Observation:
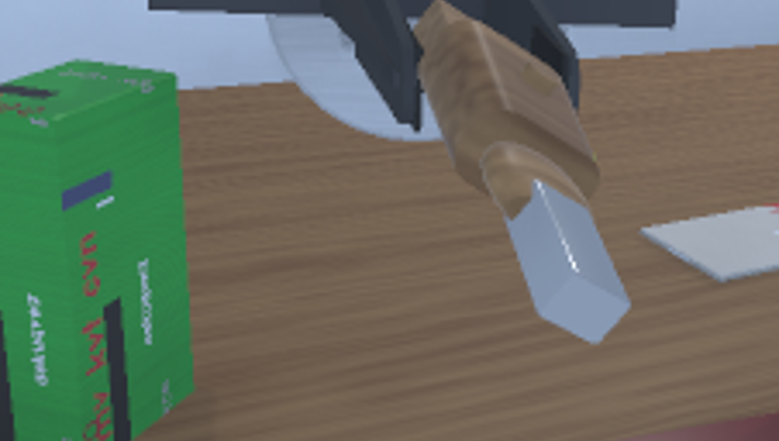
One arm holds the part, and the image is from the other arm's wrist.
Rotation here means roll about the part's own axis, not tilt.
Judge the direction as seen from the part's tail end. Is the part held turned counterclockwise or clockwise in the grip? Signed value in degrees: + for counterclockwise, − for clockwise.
31.9

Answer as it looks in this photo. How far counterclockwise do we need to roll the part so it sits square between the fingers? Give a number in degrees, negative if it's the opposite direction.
31.9

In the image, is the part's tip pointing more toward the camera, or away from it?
toward
